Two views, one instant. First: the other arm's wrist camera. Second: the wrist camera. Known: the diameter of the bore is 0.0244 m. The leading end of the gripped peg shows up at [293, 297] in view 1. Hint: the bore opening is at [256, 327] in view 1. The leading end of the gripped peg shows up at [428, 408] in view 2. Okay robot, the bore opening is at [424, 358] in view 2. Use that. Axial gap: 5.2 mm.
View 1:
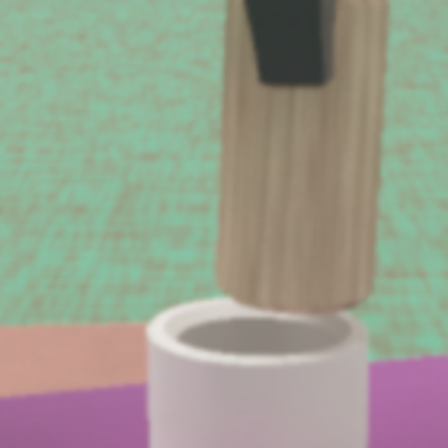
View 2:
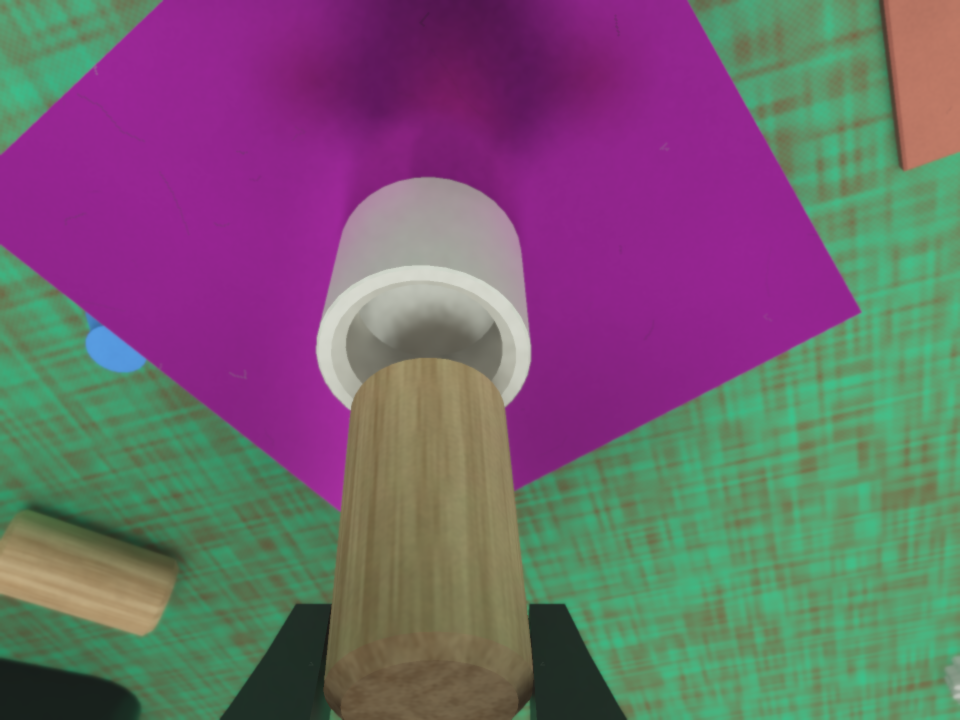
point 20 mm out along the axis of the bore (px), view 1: [255, 201]
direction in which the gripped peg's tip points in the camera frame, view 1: [0.02, 0.98, 0.21]
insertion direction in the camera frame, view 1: [0.06, 0.97, 0.23]
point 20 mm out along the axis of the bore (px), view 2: [417, 449]
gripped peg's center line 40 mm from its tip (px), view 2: [429, 644]
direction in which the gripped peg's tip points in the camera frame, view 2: [-0.05, -0.64, 0.77]
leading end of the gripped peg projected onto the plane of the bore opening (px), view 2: [429, 386]
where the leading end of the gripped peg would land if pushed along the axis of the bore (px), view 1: [293, 330]

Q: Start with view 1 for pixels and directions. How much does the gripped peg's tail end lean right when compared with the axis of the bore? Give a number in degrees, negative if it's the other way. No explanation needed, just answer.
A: 3

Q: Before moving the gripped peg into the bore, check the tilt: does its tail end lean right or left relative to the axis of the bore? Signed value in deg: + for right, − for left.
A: 3

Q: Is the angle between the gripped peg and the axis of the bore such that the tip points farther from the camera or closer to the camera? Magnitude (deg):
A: closer, 2 degrees

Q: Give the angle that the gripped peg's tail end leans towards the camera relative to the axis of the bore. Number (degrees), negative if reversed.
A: -2

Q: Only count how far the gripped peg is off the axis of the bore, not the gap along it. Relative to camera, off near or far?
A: Near
